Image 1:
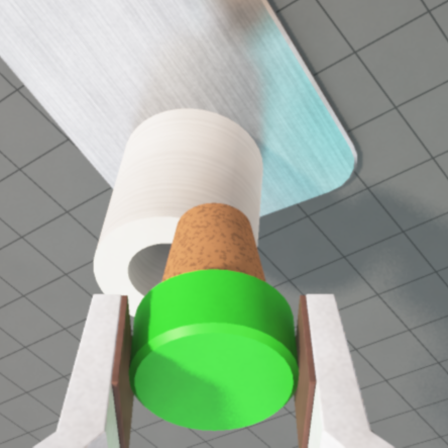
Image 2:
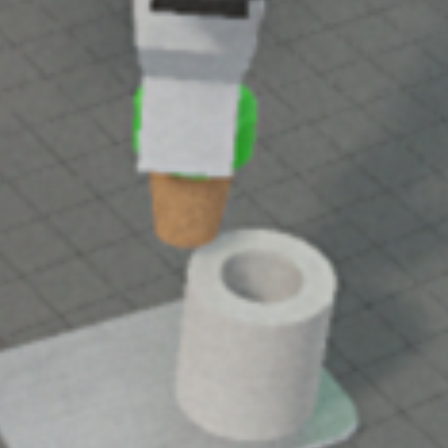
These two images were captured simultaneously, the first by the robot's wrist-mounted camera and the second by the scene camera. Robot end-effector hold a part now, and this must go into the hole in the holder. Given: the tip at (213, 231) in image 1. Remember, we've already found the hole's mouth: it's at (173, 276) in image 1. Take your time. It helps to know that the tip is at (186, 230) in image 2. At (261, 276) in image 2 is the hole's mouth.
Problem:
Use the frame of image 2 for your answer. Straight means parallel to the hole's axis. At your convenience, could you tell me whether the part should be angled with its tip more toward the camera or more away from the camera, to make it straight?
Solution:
Away
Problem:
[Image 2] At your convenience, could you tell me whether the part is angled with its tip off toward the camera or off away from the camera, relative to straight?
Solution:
Toward
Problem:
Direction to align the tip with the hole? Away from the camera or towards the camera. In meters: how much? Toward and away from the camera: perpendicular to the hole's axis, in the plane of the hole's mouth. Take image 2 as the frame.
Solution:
Towards, 0.0076 m
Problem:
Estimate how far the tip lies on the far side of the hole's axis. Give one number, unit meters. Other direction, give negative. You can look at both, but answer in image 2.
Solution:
0.0076
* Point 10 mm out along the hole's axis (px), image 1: (166, 314)
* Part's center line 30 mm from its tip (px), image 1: (213, 365)
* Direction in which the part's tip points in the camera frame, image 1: [0.00, -0.61, 0.79]
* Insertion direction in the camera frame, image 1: [0.09, -0.63, 0.77]
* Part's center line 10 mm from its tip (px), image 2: (189, 192)
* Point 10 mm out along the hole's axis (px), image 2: (266, 240)
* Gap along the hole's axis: 0.0041 m
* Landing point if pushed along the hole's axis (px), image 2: (185, 244)
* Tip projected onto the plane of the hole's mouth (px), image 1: (215, 216)
